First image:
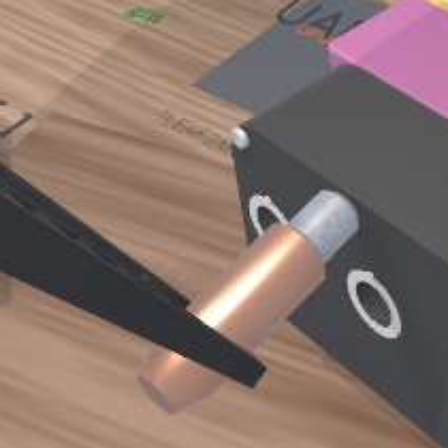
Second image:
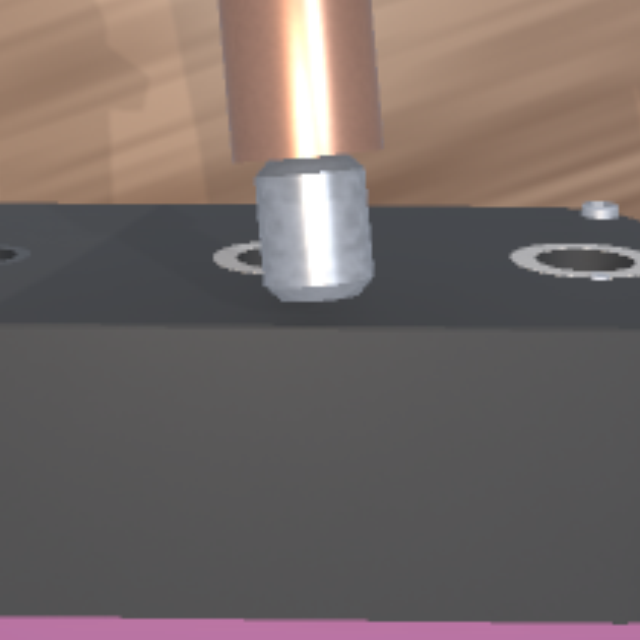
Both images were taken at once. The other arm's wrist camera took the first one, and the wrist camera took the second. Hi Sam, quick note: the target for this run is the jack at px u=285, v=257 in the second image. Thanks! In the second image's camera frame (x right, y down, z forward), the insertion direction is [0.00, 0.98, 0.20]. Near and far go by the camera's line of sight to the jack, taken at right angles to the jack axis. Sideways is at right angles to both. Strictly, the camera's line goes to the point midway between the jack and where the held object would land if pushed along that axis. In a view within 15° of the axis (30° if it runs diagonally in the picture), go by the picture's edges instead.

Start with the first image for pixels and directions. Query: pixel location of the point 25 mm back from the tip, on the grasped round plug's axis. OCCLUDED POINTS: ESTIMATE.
(259, 290)

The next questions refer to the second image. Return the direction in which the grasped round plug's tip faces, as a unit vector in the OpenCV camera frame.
[0.09, 1.00, 0.04]

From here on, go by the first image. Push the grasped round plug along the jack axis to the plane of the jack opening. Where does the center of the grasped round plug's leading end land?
(353, 199)

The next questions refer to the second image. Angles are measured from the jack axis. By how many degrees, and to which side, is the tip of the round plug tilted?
6° to the right

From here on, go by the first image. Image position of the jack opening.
(373, 304)

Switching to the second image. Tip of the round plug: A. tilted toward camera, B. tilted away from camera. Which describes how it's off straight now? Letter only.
A

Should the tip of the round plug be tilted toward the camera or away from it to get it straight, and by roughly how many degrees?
Away from the camera, 9°

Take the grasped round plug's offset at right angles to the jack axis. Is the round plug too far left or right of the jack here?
right

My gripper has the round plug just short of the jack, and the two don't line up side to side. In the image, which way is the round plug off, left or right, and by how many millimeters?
Right, 4 mm

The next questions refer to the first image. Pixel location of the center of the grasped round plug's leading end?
(343, 206)

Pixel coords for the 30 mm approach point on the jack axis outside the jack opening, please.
(266, 384)

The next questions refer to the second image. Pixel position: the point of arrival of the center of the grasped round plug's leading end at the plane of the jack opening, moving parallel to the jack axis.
(320, 324)

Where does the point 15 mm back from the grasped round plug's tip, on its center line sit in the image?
(307, 145)

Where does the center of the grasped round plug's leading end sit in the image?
(320, 296)

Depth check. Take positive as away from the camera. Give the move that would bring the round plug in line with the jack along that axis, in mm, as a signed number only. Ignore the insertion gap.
+28

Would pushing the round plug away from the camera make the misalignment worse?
No

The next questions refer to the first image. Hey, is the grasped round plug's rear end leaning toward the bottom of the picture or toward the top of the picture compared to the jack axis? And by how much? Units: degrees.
Down, 10°

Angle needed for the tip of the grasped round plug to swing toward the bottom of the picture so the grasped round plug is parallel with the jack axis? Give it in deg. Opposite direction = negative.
10
